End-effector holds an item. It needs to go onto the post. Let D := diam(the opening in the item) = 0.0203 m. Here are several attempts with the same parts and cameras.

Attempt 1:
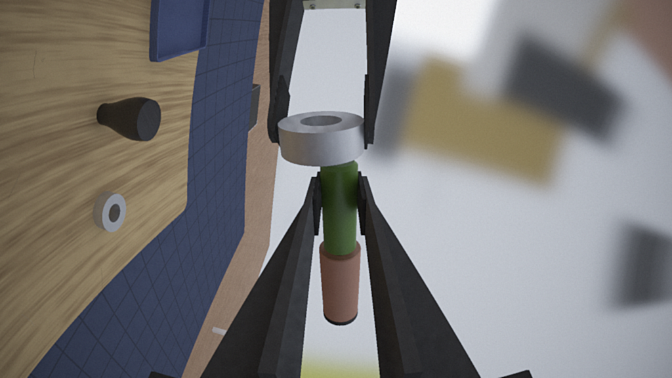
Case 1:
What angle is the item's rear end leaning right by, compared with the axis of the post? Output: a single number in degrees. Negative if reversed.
-1

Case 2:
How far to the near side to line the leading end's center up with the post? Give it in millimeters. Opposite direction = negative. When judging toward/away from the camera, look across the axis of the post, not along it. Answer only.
-1

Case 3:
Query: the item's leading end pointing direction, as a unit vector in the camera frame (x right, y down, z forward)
[0.03, 0.88, 0.47]

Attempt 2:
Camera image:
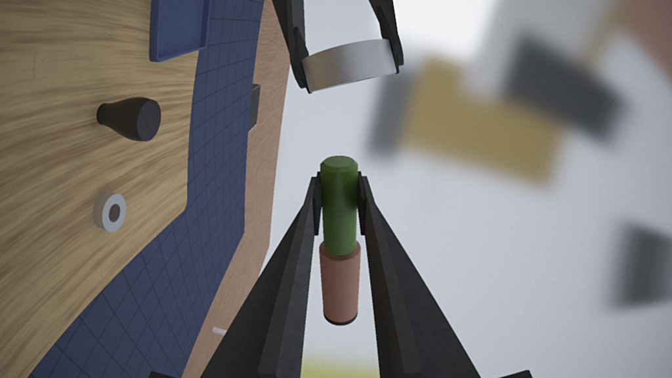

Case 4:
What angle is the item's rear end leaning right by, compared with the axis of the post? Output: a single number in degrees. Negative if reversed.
-13

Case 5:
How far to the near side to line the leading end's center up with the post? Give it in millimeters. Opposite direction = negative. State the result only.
0

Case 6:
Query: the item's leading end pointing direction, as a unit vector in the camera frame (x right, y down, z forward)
[0.24, 0.92, 0.32]

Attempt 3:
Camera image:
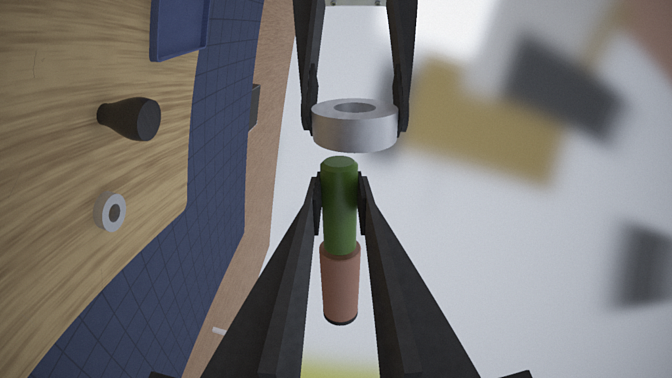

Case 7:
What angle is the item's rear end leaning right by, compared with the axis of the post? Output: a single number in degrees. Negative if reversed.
0

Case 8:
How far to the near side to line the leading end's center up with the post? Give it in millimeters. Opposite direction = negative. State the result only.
0

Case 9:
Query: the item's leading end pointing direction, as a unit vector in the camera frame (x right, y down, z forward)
[0.02, 0.86, 0.50]

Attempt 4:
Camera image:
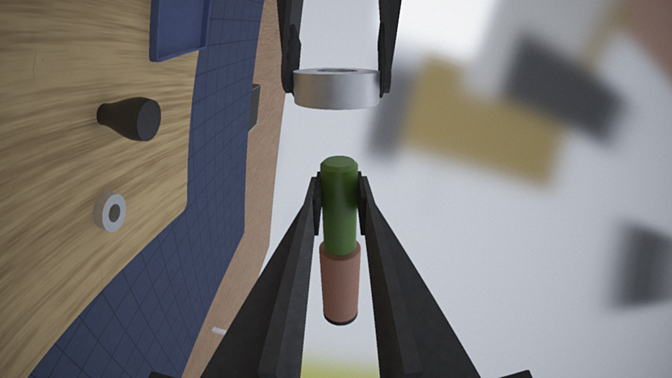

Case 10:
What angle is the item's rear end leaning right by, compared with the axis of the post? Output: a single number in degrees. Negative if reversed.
1

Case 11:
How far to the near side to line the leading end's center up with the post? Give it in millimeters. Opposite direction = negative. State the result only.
4

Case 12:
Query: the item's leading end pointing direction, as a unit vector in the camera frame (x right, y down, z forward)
[0.00, 0.88, 0.47]

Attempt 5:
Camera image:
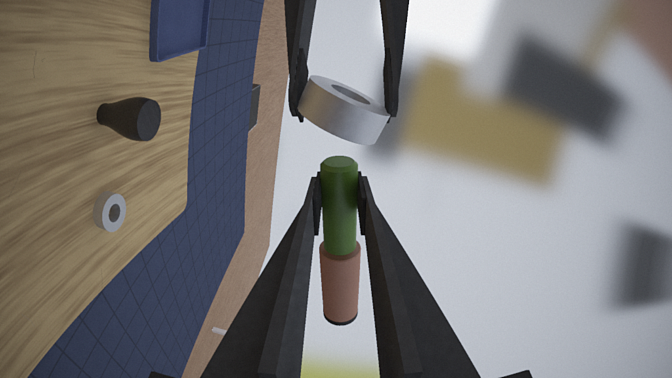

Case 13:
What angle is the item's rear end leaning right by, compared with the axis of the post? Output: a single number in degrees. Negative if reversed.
26

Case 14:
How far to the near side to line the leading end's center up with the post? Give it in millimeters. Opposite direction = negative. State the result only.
-2

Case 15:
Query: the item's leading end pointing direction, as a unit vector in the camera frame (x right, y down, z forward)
[-0.42, 0.78, 0.46]

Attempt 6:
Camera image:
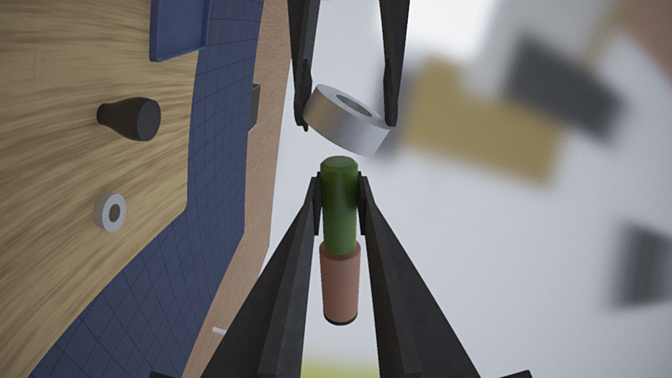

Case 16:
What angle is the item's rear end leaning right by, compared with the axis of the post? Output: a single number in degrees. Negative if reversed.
30

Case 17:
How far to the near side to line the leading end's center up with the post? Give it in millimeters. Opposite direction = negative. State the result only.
2

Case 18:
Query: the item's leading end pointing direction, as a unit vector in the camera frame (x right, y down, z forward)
[-0.49, 0.75, 0.44]

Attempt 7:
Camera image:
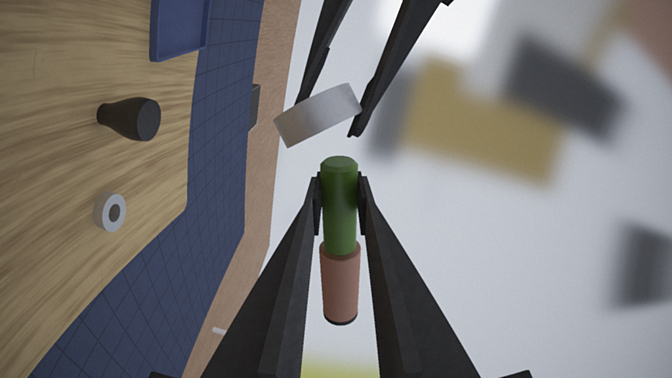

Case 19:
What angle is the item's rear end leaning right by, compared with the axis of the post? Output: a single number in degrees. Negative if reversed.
-25

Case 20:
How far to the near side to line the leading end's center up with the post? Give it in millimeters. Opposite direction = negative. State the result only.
0

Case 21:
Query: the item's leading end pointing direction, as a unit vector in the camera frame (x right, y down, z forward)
[0.44, 0.87, 0.21]

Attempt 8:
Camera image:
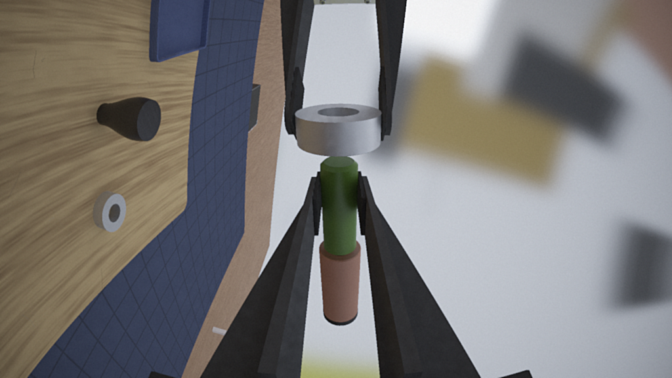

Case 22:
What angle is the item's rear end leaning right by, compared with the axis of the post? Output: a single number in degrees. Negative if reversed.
0

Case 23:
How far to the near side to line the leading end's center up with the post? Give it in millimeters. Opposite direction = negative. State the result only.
0

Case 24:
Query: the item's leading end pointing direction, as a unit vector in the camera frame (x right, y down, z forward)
[0.02, 0.88, 0.47]
